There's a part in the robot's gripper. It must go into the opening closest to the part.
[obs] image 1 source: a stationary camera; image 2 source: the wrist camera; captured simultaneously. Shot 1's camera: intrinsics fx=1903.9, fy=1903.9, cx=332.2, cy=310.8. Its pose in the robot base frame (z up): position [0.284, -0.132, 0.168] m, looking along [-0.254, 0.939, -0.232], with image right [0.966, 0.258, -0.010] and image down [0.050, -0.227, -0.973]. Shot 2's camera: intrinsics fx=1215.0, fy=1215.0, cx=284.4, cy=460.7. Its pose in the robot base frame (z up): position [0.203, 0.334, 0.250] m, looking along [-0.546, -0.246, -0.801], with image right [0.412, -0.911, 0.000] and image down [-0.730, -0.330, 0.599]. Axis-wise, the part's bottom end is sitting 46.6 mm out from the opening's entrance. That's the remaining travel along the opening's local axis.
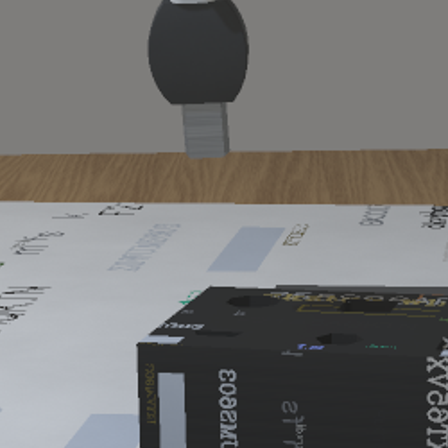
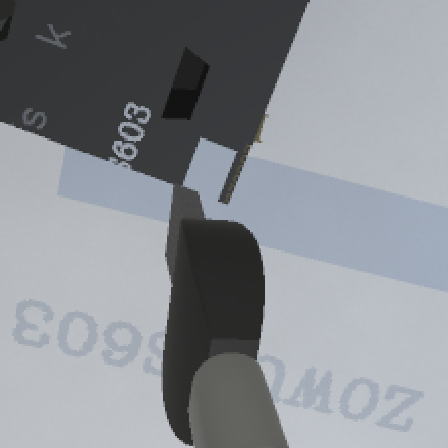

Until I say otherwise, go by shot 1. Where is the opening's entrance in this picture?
(217, 333)
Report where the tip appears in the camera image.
(207, 155)
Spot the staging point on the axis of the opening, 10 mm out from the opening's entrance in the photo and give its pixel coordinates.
(216, 295)
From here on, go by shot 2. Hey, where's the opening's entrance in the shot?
(186, 88)
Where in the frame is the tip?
(181, 218)
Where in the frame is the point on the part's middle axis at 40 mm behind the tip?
(225, 393)
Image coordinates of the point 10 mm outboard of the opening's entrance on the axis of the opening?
(182, 110)
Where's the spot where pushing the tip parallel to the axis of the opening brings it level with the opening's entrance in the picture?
(200, 97)
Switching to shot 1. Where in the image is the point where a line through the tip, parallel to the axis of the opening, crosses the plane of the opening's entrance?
(212, 336)
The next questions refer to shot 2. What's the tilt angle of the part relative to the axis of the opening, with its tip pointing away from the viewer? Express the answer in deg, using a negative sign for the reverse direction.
-2
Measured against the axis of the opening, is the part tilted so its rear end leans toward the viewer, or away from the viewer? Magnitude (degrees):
away, 2°
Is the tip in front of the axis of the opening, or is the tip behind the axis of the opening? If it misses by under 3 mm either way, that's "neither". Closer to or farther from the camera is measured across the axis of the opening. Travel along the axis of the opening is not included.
neither
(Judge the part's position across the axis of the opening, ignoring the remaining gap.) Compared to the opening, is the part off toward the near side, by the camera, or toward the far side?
Toward the far side, 1.0 mm.
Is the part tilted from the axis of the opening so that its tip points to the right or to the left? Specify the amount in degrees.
left, 12°
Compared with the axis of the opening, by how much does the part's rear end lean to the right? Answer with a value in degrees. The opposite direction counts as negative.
+12
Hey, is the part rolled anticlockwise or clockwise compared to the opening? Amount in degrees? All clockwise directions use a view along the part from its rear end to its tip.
anticlockwise, 12°
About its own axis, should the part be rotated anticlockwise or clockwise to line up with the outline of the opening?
clockwise
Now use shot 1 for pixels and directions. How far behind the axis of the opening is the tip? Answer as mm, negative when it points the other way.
-2.4
